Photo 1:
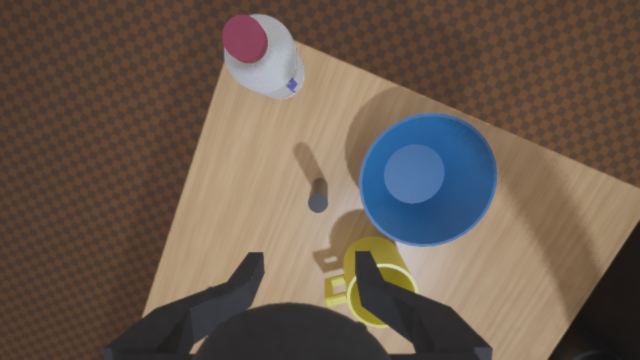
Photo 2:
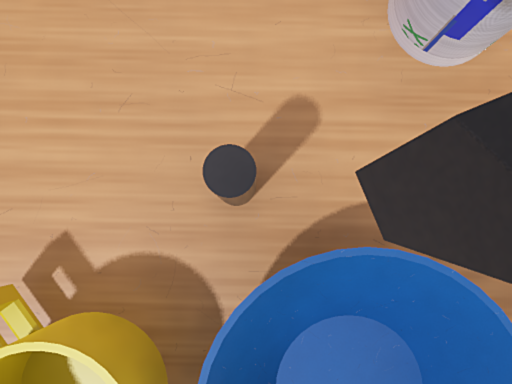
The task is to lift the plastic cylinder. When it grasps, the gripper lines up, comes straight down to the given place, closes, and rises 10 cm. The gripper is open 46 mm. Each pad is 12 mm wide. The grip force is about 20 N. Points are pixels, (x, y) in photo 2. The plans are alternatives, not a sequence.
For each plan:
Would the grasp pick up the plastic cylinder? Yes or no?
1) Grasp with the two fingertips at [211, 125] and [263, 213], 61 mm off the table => Yes
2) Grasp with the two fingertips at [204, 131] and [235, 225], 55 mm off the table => Yes
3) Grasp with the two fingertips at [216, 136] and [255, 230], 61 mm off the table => Yes
